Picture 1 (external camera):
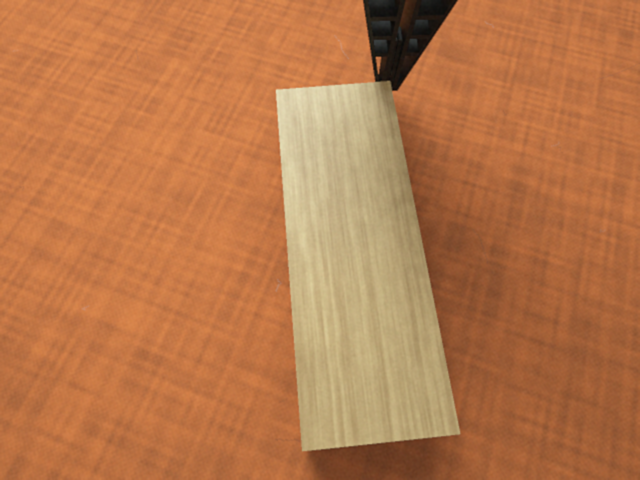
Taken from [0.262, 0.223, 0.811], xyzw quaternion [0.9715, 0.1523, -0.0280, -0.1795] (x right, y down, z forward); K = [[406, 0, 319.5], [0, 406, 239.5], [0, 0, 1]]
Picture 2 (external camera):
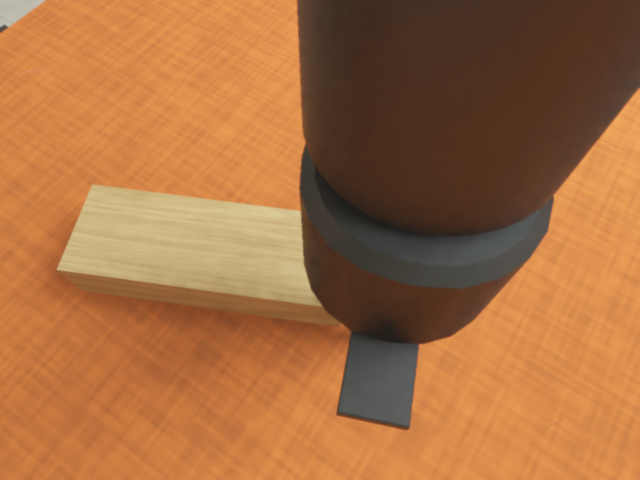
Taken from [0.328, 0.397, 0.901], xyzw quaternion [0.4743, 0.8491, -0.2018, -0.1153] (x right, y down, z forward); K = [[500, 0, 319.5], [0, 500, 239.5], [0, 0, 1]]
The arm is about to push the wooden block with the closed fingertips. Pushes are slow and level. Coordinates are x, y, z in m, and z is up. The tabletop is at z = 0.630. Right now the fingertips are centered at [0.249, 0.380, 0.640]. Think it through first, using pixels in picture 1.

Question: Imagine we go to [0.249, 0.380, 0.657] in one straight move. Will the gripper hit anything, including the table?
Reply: Path of the gripper's tip: [386, 85] to [391, 60]
Height above the table: 0.010 m to 0.027 m
Nothing is in the way.
Answer: No.
